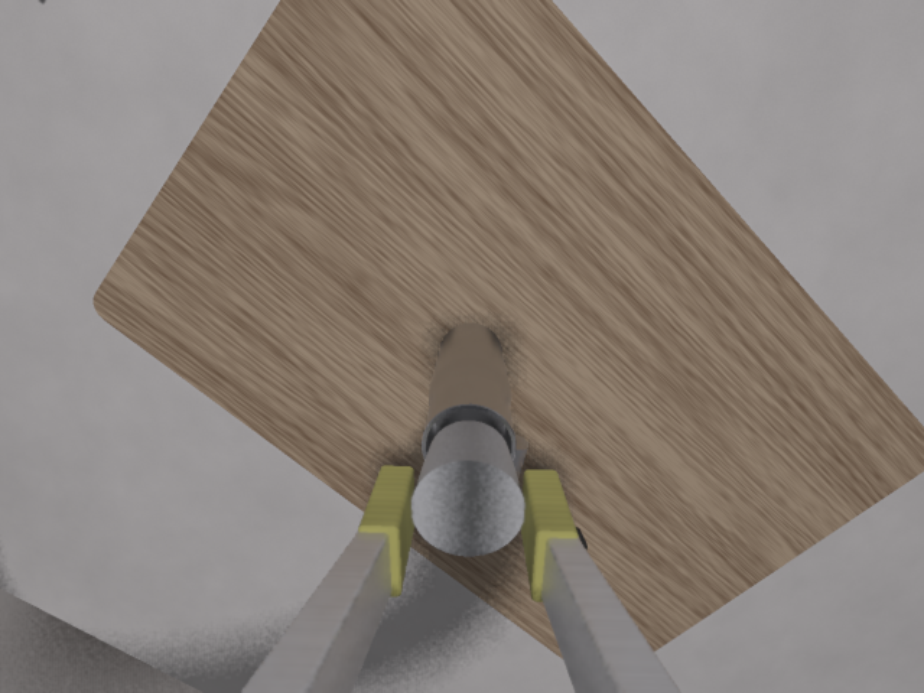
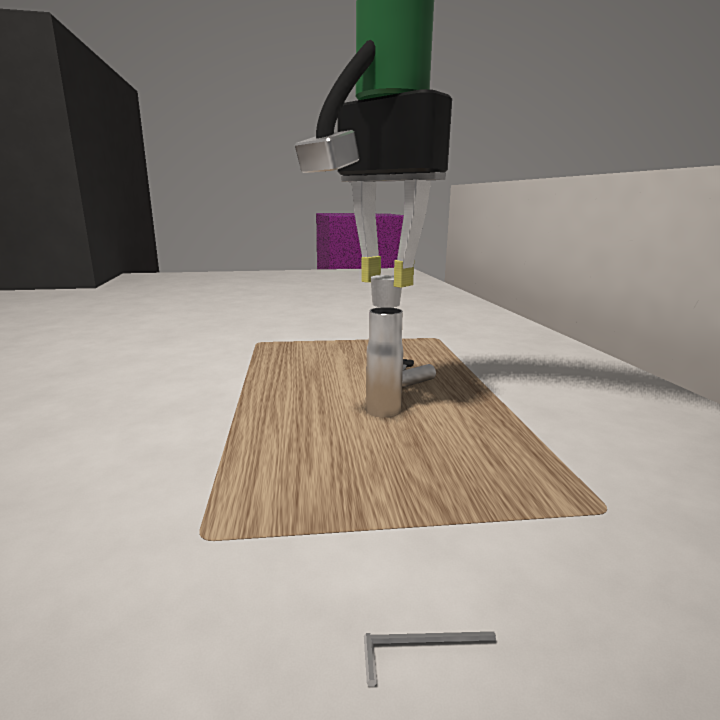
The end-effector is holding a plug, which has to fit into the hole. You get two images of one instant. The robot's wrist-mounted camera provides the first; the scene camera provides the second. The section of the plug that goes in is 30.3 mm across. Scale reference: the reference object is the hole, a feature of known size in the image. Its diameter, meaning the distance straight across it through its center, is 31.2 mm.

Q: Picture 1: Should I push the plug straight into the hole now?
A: Yes. It's lined up and straight, so slide it straight in.
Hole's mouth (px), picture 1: [468, 447]
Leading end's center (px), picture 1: [468, 456]
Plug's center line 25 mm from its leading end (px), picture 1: [467, 504]
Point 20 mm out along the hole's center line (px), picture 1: [468, 481]
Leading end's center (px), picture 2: [386, 304]
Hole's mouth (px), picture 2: [386, 310]
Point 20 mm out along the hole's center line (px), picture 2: [386, 291]
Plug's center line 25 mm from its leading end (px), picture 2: [386, 280]
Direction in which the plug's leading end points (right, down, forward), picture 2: [-0.01, 0.95, 0.31]
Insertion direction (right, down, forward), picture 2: [-0.01, 0.95, 0.31]
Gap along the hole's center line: 6 mm
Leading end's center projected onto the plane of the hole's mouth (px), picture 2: [385, 310]
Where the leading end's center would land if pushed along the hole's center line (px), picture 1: [469, 447]

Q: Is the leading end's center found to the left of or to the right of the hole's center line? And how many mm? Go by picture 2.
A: 0 mm

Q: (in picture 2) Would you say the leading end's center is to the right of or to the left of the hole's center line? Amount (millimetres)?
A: 0 mm
